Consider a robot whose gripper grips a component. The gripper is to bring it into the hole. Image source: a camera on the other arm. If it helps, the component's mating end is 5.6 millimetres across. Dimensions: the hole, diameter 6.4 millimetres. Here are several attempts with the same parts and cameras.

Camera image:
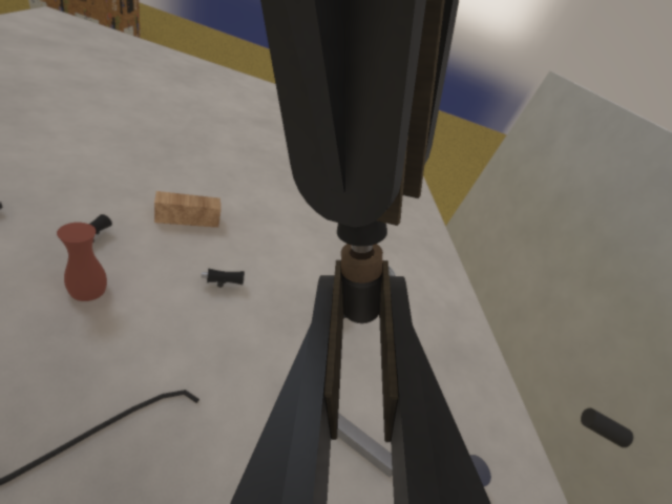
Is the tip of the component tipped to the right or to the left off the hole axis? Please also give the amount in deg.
0°
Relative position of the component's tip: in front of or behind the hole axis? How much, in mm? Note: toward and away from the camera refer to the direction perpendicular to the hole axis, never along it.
0 mm

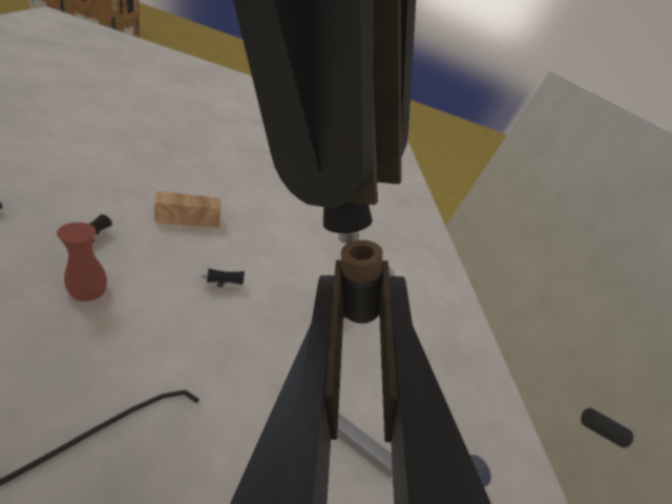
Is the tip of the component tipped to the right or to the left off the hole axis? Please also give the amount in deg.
4° right
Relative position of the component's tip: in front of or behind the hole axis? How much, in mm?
2 mm behind

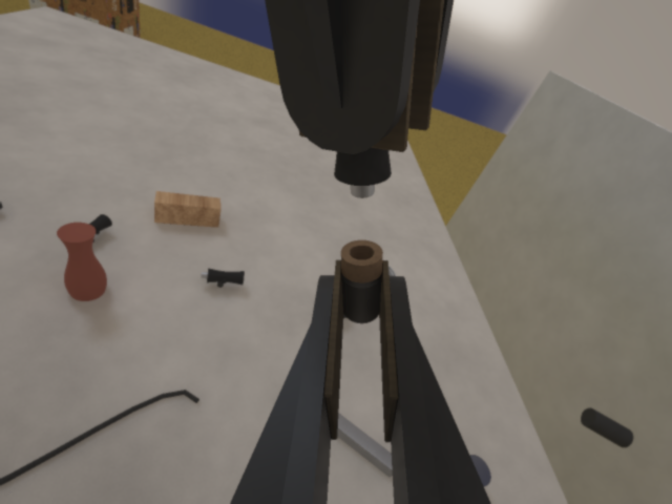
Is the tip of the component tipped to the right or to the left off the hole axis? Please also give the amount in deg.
0°
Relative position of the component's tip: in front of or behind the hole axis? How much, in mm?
0 mm

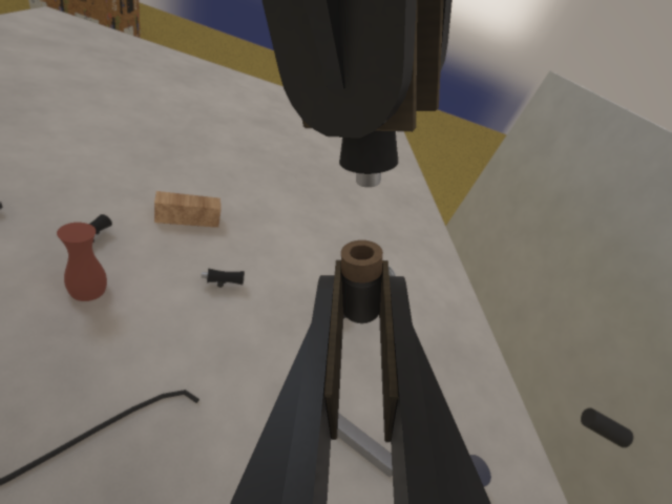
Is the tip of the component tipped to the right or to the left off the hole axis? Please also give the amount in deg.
0°
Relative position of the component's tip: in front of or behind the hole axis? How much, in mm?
1 mm in front

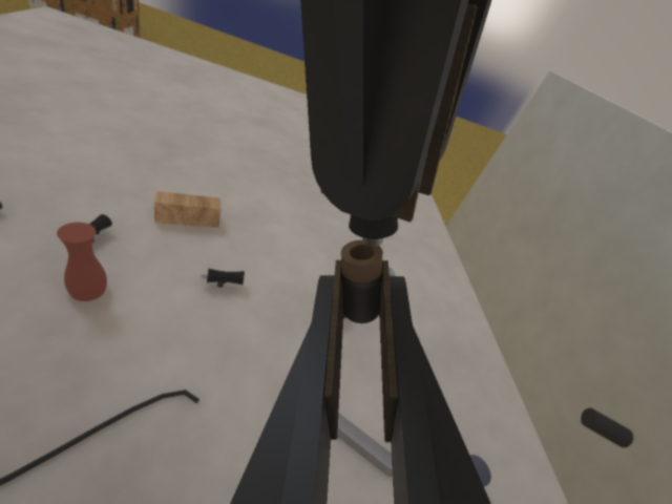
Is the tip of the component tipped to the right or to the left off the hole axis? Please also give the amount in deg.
1° left
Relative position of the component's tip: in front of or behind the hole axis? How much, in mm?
3 mm behind
